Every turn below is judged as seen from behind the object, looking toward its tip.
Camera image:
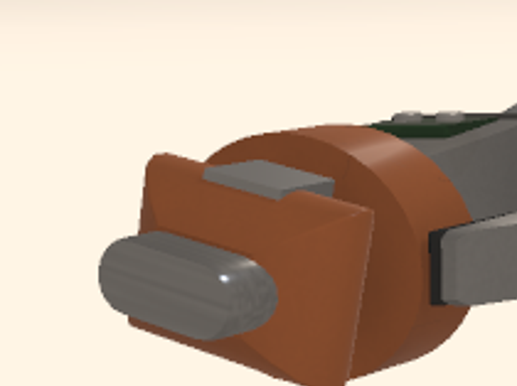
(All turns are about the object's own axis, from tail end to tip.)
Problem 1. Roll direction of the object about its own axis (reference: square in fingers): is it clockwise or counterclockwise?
Counterclockwise
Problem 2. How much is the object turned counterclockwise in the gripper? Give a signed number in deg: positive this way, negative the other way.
12
